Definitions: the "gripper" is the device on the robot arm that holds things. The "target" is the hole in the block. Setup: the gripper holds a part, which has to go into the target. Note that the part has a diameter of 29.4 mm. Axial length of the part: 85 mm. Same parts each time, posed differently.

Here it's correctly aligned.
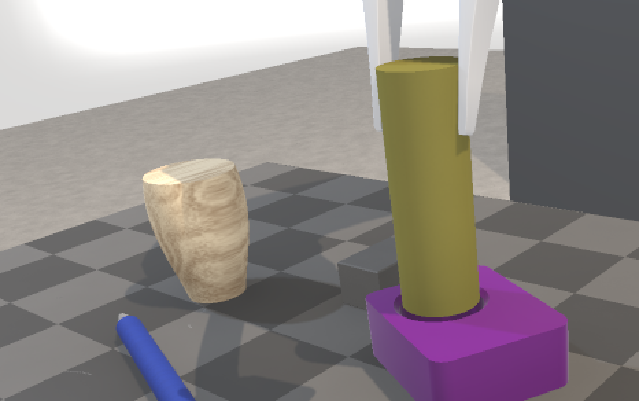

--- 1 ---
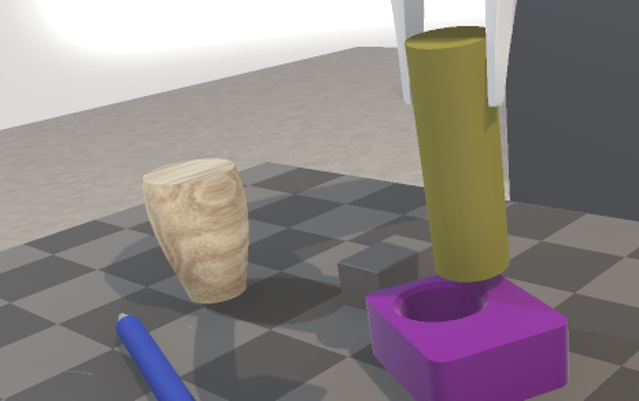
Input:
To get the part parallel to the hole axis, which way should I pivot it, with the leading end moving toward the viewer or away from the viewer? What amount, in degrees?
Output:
toward, 5.5 degrees
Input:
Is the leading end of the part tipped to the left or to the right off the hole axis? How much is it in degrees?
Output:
right, 2.2 degrees
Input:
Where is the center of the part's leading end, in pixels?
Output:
(472,263)
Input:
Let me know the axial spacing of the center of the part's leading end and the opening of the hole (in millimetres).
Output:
6.9 mm

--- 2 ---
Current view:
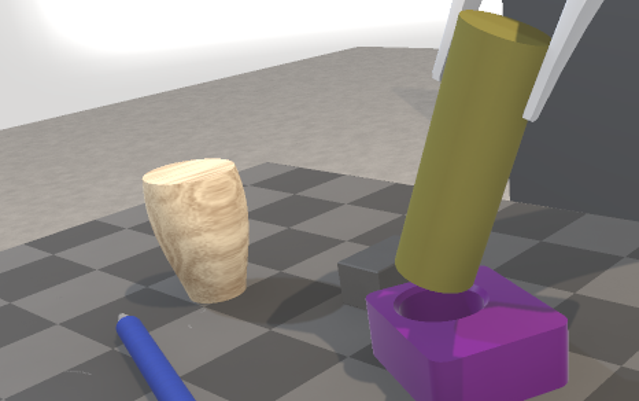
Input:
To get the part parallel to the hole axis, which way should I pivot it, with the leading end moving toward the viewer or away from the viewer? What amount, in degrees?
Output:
toward, 7.8 degrees
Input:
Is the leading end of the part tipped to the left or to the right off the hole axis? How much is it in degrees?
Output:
left, 19.1 degrees
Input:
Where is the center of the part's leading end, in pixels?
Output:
(434,270)
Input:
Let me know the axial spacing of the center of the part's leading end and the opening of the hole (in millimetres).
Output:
16.6 mm

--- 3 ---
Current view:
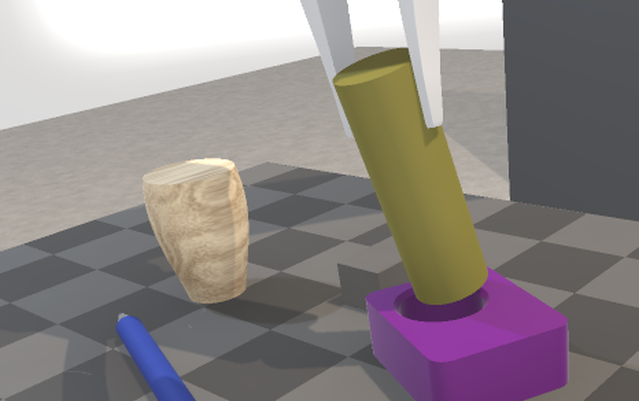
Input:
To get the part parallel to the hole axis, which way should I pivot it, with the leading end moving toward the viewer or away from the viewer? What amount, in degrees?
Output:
toward, 6.8 degrees
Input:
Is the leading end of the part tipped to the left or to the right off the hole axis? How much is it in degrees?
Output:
right, 13.0 degrees
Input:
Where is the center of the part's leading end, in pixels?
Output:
(451,282)
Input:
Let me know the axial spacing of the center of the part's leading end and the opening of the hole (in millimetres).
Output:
3.9 mm

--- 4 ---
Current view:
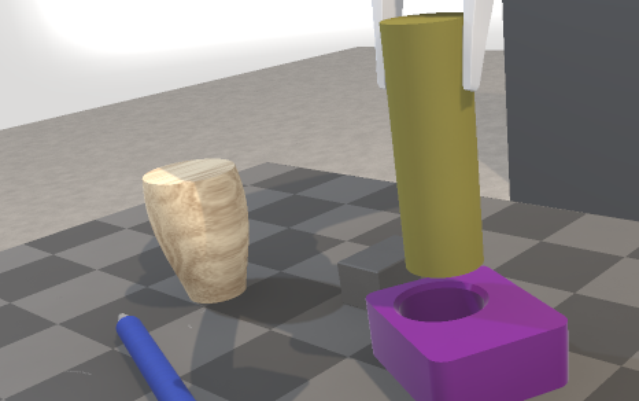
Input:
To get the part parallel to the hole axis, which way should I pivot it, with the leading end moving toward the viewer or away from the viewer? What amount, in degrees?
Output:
0.0 degrees
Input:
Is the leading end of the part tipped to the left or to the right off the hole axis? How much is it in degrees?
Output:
0.0 degrees
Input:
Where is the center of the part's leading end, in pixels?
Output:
(444,262)
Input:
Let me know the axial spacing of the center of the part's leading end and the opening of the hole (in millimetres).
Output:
13.2 mm

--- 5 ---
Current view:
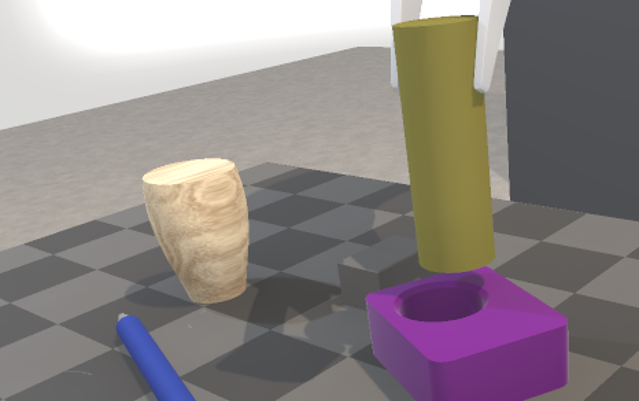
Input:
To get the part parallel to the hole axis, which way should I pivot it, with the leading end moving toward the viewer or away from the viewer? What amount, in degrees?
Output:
away, 1.1 degrees
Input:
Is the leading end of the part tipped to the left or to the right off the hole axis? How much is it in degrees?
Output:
right, 0.8 degrees
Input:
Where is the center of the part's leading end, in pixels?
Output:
(457,258)
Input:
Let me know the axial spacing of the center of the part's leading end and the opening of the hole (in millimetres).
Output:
11.1 mm

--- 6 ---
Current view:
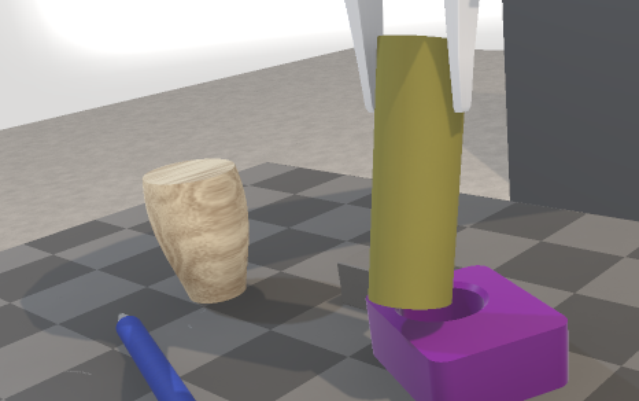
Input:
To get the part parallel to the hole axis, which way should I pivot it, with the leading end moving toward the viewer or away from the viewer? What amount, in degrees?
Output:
away, 11.8 degrees
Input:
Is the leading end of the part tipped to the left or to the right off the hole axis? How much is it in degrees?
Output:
left, 8.7 degrees
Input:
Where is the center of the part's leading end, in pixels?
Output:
(410,299)
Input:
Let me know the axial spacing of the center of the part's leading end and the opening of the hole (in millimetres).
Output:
10.1 mm

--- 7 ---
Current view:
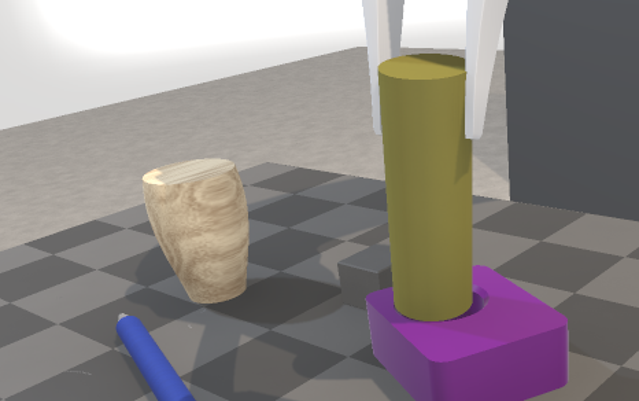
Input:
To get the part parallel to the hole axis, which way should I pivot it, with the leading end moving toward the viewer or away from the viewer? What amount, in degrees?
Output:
toward, 6.5 degrees
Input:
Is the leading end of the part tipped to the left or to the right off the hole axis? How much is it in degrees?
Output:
left, 2.9 degrees
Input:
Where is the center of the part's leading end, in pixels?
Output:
(433,300)
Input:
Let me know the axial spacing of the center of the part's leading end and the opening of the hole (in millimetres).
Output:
2.0 mm
